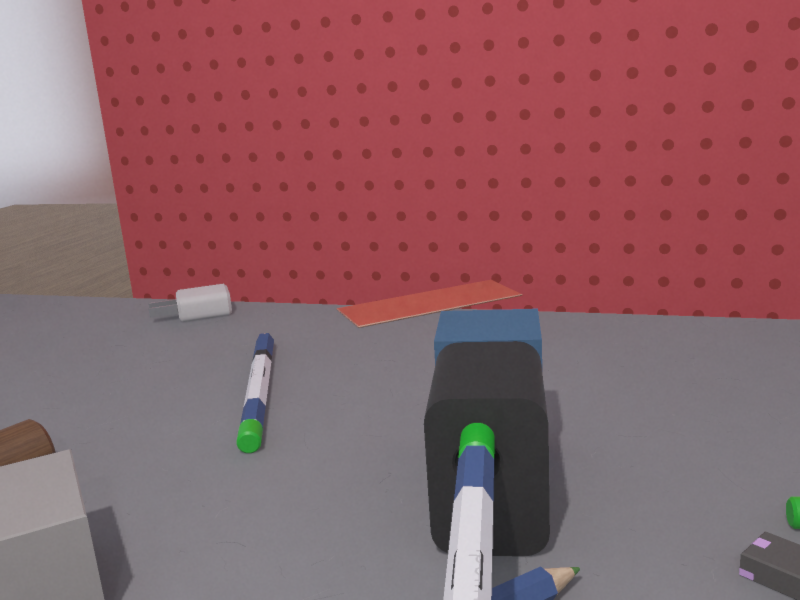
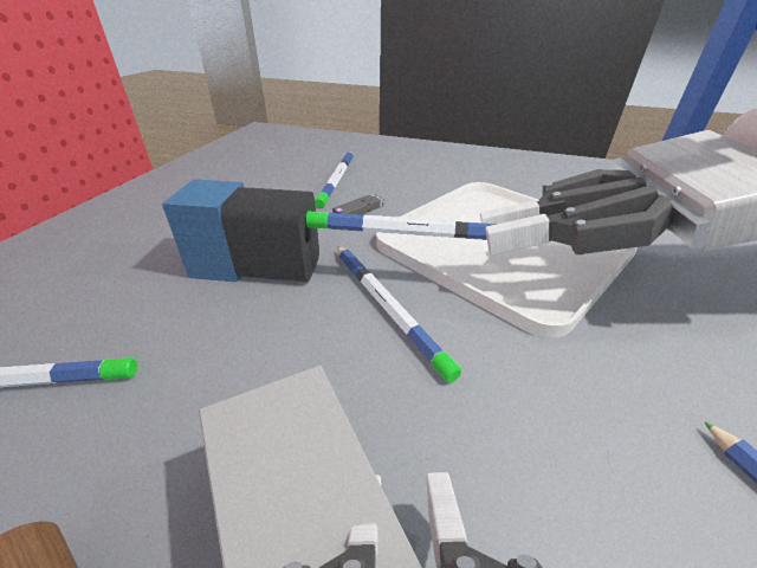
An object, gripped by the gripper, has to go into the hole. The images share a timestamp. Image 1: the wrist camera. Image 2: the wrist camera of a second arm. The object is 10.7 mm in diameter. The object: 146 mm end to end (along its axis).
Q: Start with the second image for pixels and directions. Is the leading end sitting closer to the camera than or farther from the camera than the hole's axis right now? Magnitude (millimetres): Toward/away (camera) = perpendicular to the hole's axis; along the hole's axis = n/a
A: 4 mm closer
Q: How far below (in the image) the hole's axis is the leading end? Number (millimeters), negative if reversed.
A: -8
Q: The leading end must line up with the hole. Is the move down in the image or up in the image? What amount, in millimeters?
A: 8 mm down
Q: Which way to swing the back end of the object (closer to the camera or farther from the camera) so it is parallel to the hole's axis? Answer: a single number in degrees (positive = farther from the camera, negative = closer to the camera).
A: 0
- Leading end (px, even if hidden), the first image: [477, 436]
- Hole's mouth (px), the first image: [477, 463]
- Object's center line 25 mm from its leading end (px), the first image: [475, 476]
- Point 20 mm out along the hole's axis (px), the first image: [475, 496]
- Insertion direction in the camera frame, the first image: [0.12, -0.30, 0.95]
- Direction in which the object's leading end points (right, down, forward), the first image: [0.12, -0.30, 0.95]
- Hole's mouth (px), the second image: [308, 232]
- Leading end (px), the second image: [307, 219]
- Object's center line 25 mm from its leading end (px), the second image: [344, 221]
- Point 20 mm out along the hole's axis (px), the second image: [337, 234]
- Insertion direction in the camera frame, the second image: [-0.99, -0.08, 0.09]
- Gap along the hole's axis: 0 mm
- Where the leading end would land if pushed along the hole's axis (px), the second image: [306, 219]
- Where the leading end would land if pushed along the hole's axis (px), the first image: [477, 436]
